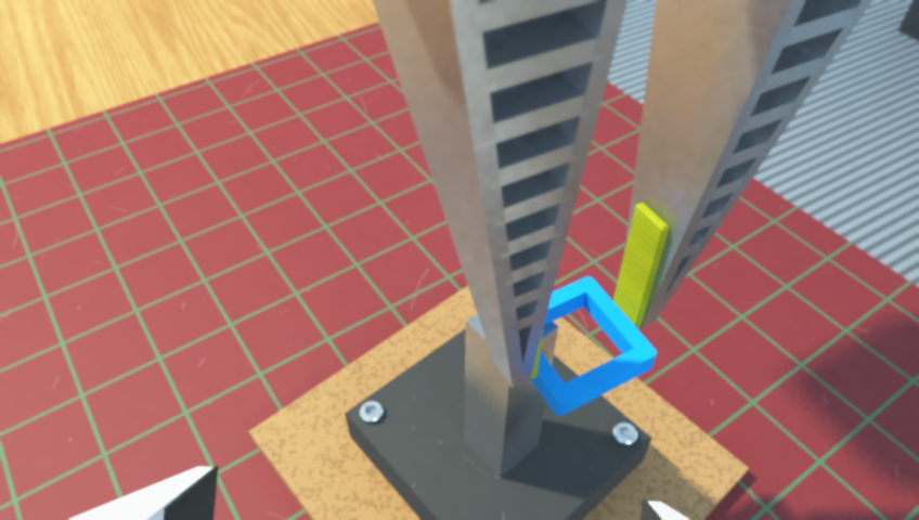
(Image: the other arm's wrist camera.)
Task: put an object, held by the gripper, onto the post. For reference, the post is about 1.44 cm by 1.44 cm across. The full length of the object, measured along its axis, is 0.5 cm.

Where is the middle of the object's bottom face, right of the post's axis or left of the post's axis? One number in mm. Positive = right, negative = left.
13.8
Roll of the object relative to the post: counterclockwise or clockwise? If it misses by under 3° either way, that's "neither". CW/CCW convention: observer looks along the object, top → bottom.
clockwise
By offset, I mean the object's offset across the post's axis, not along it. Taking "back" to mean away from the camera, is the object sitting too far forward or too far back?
too far forward
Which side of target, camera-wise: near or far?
Near.
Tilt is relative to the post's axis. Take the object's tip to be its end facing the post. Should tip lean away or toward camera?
toward
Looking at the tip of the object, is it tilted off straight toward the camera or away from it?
Away
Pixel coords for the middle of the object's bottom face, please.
(573, 349)
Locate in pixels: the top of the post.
(512, 323)
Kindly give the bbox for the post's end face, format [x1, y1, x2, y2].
[465, 288, 558, 362]
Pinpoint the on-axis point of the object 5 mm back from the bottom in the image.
(575, 336)
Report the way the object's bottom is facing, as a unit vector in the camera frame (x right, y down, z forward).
[0.02, 0.67, 0.75]
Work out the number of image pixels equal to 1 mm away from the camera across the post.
3.6
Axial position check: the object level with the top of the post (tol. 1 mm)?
yes
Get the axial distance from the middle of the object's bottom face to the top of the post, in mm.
0.7 mm
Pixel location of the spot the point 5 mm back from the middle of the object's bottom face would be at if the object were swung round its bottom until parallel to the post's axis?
(576, 335)
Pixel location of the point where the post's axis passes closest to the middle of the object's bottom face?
(512, 321)
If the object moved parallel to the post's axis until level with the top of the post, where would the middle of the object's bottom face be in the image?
(573, 351)
